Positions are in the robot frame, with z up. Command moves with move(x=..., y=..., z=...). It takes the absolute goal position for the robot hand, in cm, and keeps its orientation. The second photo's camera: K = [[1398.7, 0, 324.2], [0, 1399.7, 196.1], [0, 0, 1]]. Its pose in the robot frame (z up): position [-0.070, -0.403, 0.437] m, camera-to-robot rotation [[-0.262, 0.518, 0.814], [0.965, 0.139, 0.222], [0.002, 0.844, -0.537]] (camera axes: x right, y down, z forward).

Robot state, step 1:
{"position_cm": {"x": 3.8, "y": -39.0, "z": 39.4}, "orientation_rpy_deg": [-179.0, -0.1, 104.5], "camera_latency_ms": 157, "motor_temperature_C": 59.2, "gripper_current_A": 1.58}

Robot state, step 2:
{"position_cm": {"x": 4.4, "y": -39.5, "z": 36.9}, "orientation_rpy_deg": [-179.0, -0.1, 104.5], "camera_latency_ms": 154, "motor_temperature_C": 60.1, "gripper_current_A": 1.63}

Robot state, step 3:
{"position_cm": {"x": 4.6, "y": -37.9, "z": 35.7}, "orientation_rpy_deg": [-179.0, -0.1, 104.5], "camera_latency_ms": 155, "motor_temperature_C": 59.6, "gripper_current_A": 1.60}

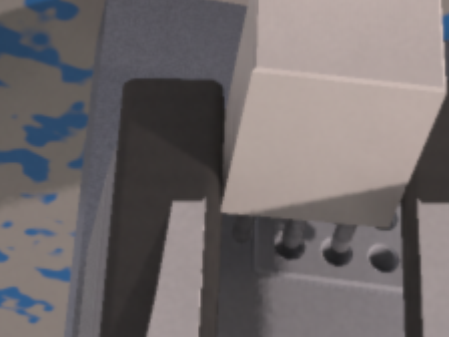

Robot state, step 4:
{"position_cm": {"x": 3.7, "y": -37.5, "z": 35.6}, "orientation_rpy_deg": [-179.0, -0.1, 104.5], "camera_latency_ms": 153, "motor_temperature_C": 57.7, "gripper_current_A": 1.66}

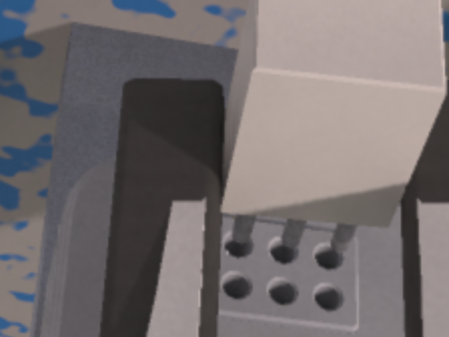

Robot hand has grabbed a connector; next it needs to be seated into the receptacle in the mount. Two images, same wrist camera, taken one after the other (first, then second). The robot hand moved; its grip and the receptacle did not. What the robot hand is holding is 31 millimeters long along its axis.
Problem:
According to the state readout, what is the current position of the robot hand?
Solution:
{"x": 3.7, "y": -37.5, "z": 35.6}
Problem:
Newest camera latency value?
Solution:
153 ms
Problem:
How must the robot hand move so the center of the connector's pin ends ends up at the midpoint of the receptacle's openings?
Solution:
move(x=4.7, y=-37.3, z=35.6)
